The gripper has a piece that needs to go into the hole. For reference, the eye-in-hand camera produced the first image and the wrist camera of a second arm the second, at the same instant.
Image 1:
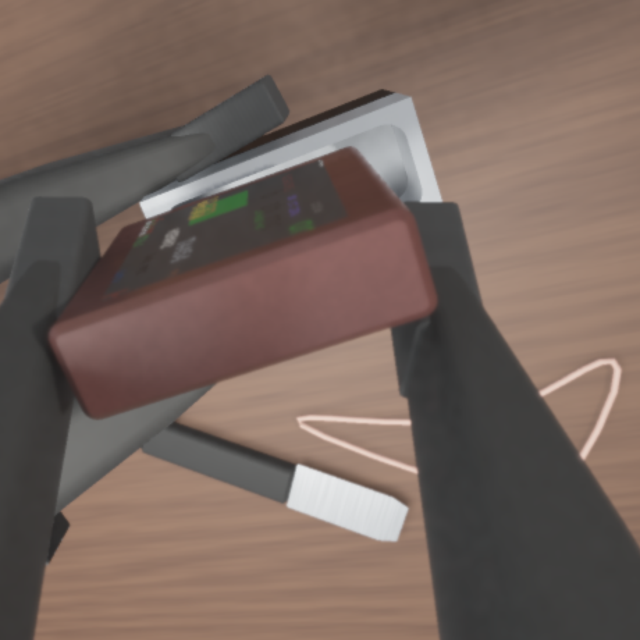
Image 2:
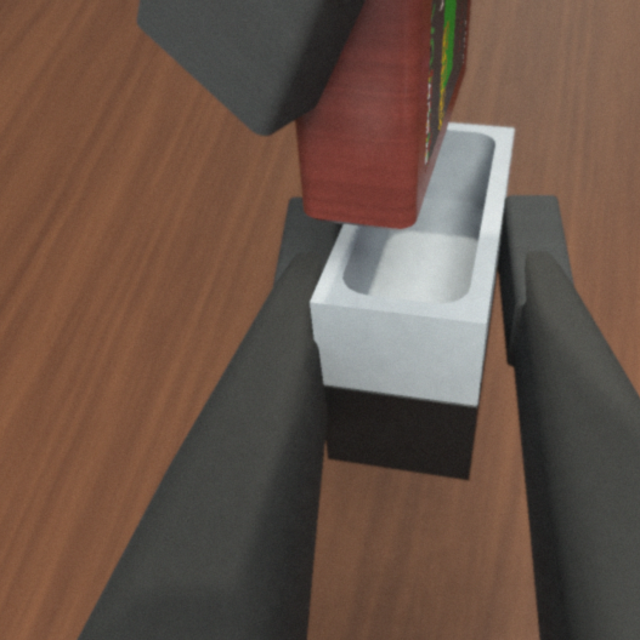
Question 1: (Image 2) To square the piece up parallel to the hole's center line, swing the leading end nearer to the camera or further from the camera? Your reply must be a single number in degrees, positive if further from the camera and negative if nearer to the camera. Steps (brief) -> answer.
If it were straight, the piece would be seen about 63° from end-on
It's seen about 61° from end-on
Its rear end leans 63 - 61 = 2° nearer to the camera, so its leading end points further from the camera
Answer: -2
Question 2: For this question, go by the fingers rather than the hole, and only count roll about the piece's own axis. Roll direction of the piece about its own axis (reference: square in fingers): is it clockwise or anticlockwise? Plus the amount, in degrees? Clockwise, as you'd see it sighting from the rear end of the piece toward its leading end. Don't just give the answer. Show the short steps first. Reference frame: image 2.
Across its leading end, its midline runs from [357, 132] to [436, 141]
Square in the fingers, that would run from [363, 126] to [431, 148]
So it's rolled about 21° anticlockwise
Answer: Anticlockwise, 21°
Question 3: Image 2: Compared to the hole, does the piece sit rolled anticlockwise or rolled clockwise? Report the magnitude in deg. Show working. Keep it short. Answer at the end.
Across its leading end, its midline runs from [357, 132] to [436, 141]
Matched to the hole, that would run from [356, 132] to [436, 141]
So it's rolled about 1° clockwise
Answer: Clockwise, 1°
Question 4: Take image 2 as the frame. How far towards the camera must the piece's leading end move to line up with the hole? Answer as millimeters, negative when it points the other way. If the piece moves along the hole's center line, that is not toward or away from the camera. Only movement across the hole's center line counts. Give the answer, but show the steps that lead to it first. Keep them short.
Leading end at [396, 136], hole at [428, 201]
Gap along the axis ≈ 16.4 mm
Pushed straight in, it lands at [396, 227]
Its miss has a component of 27.1 px nearer to the camera
Scale that way ≈ 3.28 px/mm
Offset = 27.1 / 3.28 = 8.3 mm
Answer: -8.3
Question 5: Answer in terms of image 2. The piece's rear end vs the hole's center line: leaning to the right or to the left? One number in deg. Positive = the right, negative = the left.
1
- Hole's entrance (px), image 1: [292, 208]
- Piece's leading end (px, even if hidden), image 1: [246, 221]
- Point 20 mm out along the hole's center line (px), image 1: [298, 228]
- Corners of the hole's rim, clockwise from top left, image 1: [158, 211], [400, 117], [427, 206], [192, 292]
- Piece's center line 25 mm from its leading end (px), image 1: [243, 254]
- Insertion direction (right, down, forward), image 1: [0.03, -0.34, 0.94]
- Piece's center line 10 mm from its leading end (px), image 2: [396, 72]
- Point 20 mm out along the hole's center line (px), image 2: [432, 90]
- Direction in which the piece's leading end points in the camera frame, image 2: [-0.01, 0.72, 0.69]
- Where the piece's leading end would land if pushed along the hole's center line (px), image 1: [246, 206]
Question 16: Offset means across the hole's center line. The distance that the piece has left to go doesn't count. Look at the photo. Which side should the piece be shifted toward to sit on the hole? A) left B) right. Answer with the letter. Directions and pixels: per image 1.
B
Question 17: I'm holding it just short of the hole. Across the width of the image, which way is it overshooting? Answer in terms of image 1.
To the left.
